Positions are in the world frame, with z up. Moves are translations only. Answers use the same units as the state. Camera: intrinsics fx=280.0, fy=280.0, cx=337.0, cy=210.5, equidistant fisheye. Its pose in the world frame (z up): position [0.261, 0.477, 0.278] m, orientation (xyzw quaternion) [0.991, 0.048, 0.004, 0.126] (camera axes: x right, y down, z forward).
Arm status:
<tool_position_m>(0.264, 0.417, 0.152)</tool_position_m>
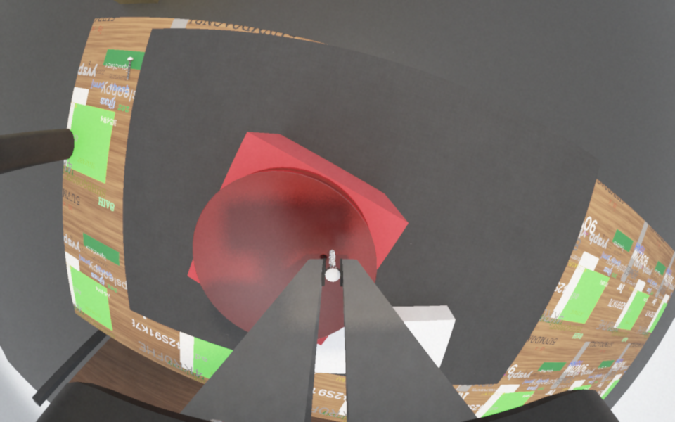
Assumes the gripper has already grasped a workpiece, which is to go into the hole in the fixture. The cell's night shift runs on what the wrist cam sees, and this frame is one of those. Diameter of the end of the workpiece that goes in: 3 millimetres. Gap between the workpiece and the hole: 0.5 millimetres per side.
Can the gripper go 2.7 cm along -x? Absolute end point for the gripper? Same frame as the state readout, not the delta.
(0.237, 0.417, 0.152)

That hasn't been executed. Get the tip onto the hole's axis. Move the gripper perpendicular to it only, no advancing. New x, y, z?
(0.259, 0.410, 0.152)
